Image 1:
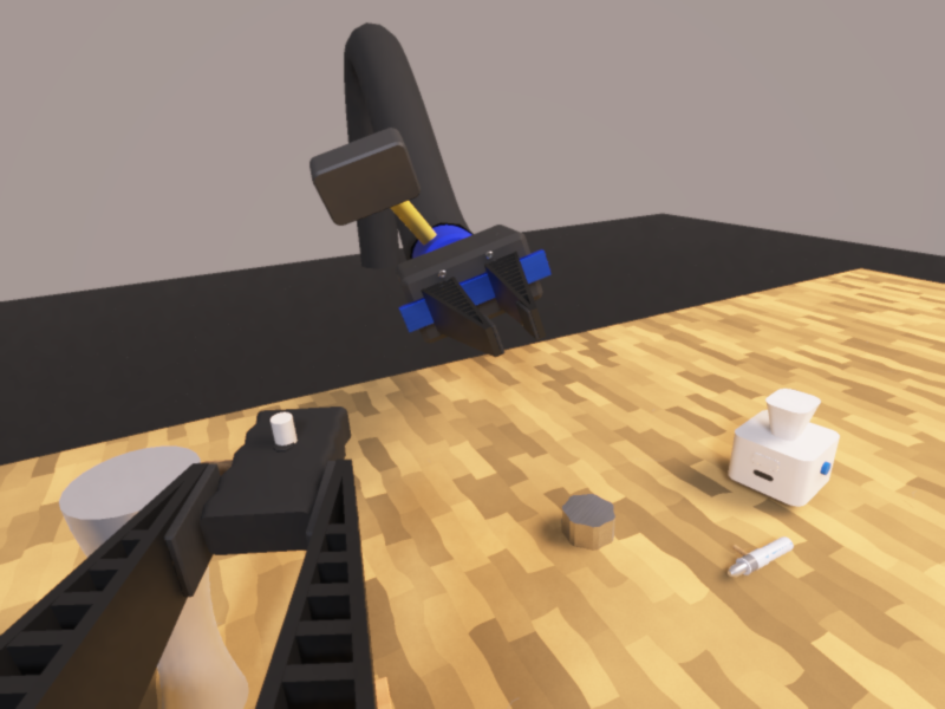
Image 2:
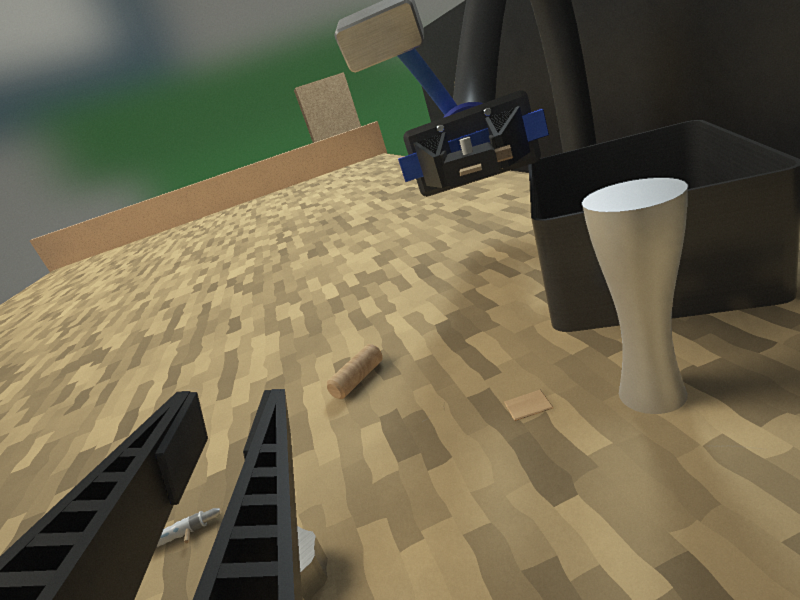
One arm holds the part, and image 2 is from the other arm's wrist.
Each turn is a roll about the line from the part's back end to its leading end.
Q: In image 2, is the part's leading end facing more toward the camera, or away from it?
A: toward
